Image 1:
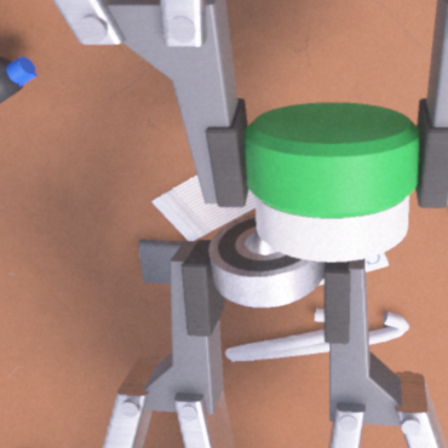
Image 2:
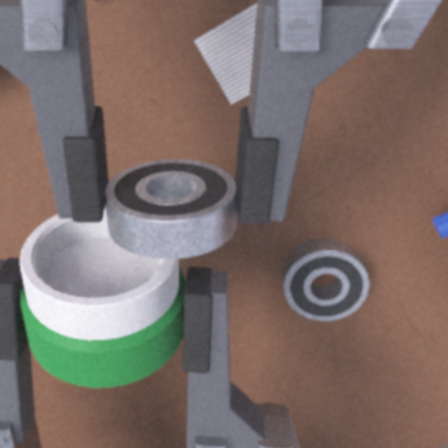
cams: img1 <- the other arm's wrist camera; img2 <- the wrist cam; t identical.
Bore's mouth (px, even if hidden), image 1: [332, 224]
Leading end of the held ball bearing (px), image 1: [267, 241]
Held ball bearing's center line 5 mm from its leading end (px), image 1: [269, 258]
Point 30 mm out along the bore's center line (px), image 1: [332, 337]
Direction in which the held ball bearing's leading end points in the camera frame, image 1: [-0.05, -0.90, -0.44]
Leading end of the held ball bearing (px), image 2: [172, 221]
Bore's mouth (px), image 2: [100, 248]
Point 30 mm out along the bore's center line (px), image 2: [87, 123]
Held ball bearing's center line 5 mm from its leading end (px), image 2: [171, 200]
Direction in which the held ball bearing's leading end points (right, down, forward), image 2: [0.05, 0.89, 0.46]
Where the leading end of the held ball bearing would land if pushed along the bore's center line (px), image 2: [172, 243]
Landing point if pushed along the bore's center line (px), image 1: [266, 218]
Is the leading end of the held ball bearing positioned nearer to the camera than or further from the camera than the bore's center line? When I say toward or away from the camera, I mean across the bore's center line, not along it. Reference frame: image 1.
Further
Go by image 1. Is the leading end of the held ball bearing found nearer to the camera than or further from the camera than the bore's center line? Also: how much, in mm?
4.1 mm further
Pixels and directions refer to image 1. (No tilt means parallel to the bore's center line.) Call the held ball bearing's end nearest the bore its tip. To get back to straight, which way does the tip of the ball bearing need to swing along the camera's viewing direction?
Away from the camera
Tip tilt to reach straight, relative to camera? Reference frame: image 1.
7° away from the camera.
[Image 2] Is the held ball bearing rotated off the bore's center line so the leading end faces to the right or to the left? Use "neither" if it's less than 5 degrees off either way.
neither
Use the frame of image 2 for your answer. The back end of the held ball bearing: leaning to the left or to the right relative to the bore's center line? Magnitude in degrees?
1 degree left
